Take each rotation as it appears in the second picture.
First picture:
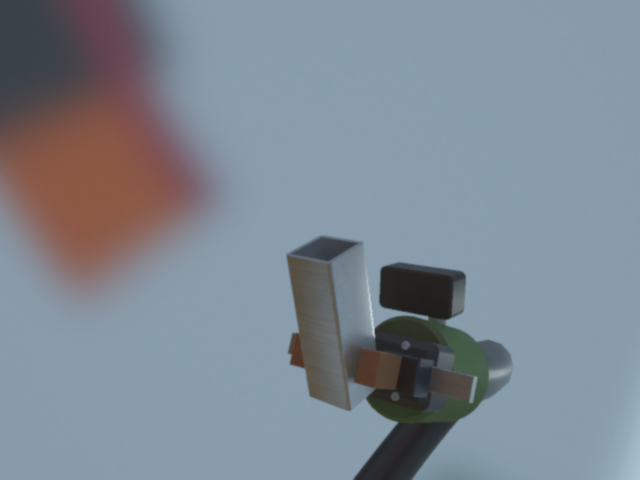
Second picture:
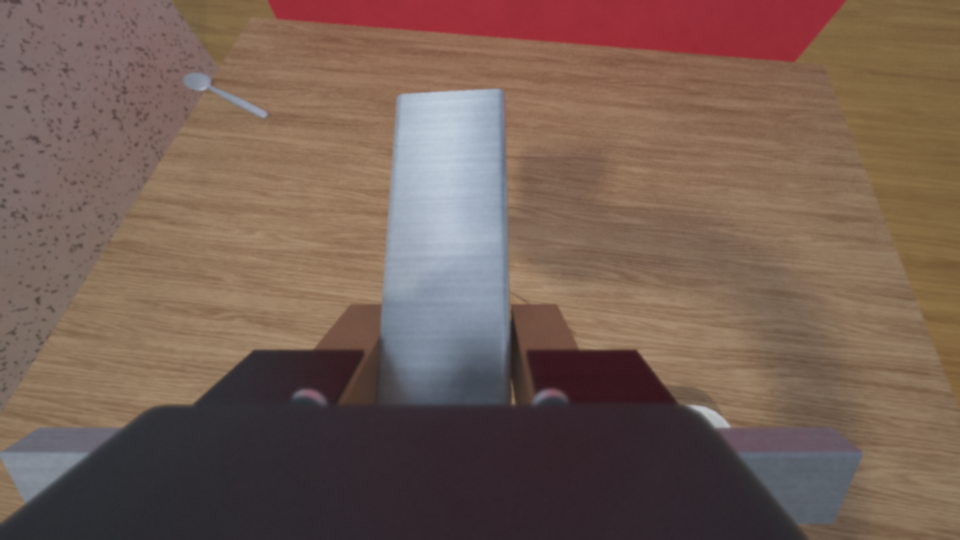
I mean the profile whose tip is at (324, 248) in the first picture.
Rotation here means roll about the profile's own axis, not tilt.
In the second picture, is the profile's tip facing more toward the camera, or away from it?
Away
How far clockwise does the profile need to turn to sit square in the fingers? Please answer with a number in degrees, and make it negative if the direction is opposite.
4
